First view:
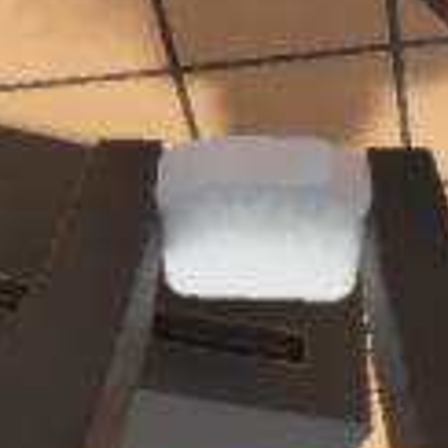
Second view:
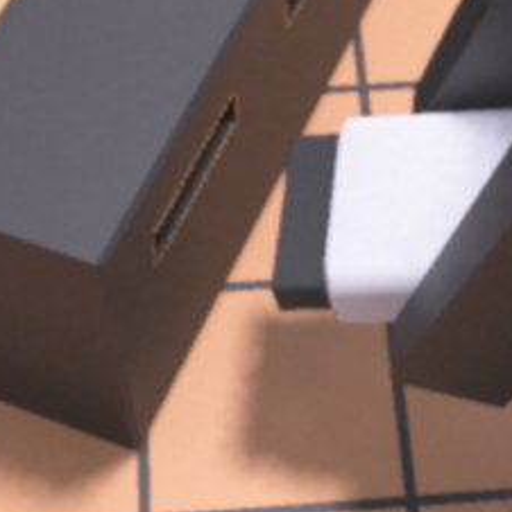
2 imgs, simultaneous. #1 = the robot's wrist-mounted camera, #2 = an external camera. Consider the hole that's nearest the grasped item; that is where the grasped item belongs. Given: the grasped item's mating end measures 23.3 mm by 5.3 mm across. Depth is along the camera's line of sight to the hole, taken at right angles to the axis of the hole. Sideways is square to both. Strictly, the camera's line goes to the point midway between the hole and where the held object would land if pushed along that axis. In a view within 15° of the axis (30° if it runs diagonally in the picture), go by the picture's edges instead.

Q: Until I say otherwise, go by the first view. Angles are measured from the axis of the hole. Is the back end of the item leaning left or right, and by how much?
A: Left, 10.5°
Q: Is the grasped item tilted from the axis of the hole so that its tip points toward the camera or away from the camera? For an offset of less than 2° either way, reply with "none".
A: away
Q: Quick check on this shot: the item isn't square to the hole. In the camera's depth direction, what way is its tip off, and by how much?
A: Away from the camera, 17.7°
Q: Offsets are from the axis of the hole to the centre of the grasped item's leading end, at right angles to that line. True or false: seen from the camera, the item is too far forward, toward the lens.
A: False
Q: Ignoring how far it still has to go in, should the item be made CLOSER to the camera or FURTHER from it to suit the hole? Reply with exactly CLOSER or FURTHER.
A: CLOSER
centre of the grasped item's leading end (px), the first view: [260, 284]
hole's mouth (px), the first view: [230, 337]
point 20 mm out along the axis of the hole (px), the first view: [271, 262]
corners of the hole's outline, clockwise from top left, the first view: [154, 307], [304, 334], [305, 365], [152, 339]
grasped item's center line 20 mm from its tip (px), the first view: [262, 222]
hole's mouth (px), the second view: [196, 176]
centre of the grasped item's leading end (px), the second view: [285, 221]
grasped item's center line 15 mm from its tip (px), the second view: [407, 215]
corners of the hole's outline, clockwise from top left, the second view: [234, 91], [236, 118], [155, 265], [151, 238]
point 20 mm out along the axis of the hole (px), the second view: [348, 226]
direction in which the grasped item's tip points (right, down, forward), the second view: [-0.98, 0.05, 0.21]
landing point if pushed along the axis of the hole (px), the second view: [193, 190]
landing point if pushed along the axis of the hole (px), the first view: [236, 328]
